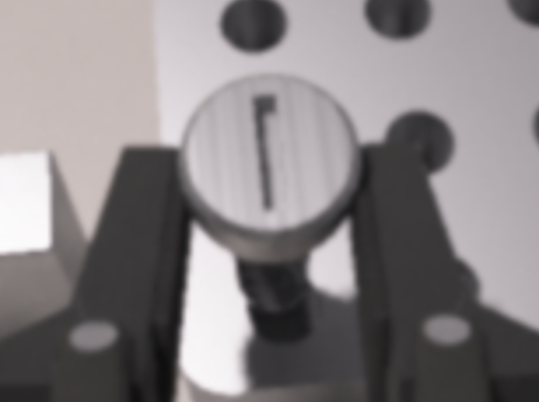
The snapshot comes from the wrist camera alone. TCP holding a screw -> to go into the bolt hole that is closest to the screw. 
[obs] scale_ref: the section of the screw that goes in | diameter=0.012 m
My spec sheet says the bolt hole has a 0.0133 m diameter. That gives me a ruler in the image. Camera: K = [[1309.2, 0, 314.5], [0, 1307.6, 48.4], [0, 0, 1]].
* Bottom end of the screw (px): (272, 276)
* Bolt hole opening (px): (284, 306)
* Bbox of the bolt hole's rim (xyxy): [245, 269, 322, 344]
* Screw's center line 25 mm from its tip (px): (271, 224)
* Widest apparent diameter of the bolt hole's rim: 77 px
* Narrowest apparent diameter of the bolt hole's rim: 75 px
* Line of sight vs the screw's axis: 17°
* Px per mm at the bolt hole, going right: 5.8
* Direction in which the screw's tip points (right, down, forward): [-0.02, 0.45, 0.89]
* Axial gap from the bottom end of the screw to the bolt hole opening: 17.5 mm
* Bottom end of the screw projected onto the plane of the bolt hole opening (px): (273, 307)
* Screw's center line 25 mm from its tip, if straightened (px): (271, 223)
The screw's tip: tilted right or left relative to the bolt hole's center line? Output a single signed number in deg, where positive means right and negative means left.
0
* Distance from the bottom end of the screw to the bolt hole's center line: 1.9 mm
